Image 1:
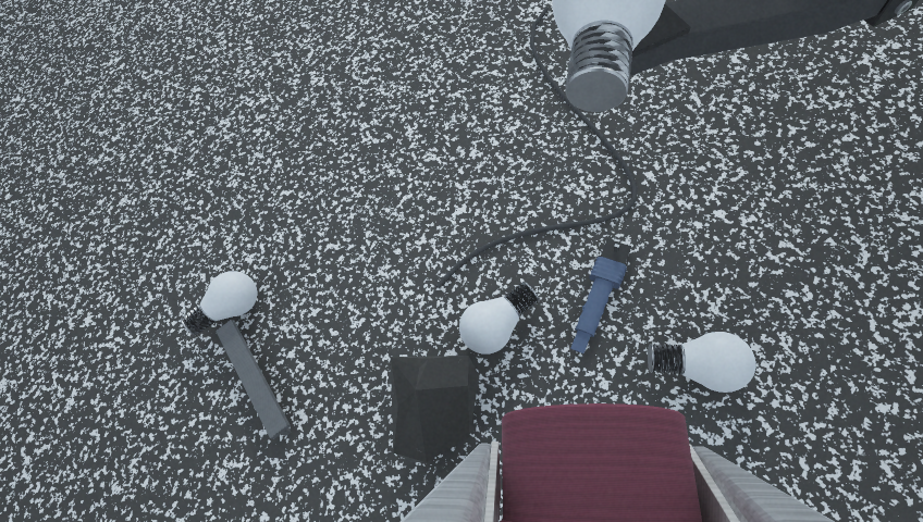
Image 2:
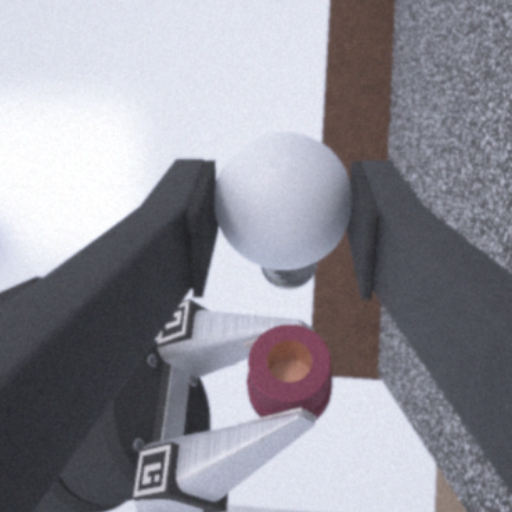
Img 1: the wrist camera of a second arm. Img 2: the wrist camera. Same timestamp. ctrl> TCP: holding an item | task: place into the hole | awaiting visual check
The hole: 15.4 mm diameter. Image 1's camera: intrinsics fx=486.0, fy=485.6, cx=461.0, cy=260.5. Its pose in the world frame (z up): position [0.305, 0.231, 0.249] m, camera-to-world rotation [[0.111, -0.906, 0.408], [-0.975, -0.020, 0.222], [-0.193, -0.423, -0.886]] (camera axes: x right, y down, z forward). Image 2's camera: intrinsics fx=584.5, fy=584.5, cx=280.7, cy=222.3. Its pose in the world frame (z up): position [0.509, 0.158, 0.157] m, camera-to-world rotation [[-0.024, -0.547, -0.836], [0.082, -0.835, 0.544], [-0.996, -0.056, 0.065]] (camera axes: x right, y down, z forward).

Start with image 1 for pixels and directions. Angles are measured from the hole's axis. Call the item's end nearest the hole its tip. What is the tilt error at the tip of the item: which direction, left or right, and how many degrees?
Left, 11°

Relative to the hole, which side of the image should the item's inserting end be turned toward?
Right

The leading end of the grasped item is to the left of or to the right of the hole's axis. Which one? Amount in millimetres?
7 mm right

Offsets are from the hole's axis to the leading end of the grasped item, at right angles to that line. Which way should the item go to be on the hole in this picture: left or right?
left
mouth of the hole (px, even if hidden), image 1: (589, 417)
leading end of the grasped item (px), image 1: (595, 92)
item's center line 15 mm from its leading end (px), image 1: (602, 42)
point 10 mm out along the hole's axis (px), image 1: (584, 356)
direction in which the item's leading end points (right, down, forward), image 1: [-0.20, 0.91, -0.37]
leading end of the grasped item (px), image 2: (288, 264)
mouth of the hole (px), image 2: (289, 360)
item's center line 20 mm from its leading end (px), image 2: (285, 225)
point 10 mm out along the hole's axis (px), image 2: (289, 347)
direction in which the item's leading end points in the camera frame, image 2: [0.05, 0.47, 0.88]
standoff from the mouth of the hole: 69 mm
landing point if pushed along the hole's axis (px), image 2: (290, 381)
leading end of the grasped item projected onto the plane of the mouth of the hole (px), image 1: (636, 418)

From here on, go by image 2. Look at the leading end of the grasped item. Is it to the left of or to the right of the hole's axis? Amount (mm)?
0 mm

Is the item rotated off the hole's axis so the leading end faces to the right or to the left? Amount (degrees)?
2° right

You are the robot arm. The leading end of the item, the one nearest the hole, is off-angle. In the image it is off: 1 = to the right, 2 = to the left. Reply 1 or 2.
1

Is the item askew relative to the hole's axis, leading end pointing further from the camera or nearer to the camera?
further
